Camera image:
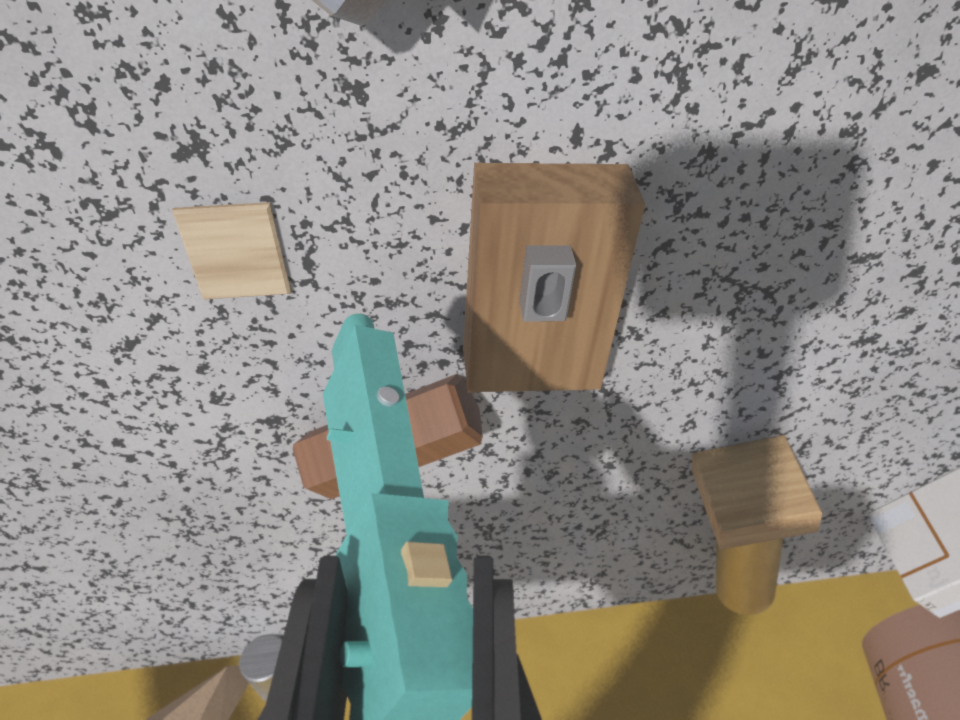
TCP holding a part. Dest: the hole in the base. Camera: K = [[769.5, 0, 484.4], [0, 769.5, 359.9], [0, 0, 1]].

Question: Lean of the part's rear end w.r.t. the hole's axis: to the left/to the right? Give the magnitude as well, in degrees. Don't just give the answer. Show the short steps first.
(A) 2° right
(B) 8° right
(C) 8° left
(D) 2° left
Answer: Tip at (352,336)
50 mm back along its center line: (409,655)
If it were straight, that would be at (337,664)
The difference has a component of 71.2 px to the right
At about 9.7 px/mm, that's 71.2 / 9.7 = 7.3 mm
Its rear end leans asin(7.3 / 50) = 8° that way, so its tip points to the left
Final answer: B

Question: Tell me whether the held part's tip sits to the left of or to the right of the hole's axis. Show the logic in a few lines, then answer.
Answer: Tip at (352,336), hole at (549,295)
Gap along the axis ≈ 19.0 mm
Pushed straight in, it lands at (355,259)
Its miss has a component of 188.6 px to the left
Scale that way ≈ 5.8 px/mm
Offset = 188.6 / 5.8 = 32.5 mm
Final answer: Left

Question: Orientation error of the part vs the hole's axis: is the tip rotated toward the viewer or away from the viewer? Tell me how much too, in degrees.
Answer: 1° toward

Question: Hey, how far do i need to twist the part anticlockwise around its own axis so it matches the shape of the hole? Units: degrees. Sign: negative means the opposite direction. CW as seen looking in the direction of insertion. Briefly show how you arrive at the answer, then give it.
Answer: Across its tip, its midline runs from (338,333) to (365,338)
Matched to the hole, that would run from (337,337) to (366,334)
So it's rolled about 23° clockwise
Final answer: 23

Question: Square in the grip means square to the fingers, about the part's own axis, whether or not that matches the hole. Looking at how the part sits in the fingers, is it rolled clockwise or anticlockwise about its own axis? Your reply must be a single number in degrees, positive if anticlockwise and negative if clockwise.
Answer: -27

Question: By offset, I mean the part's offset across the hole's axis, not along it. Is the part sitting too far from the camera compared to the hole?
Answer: No

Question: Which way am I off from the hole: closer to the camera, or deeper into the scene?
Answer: Closer to the camera.
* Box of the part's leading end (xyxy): [332, 313, 371, 357]
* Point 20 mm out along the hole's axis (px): (568,375)
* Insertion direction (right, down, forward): [-0.09, -0.70, 0.71]
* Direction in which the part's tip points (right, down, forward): [-0.24, -0.69, 0.69]
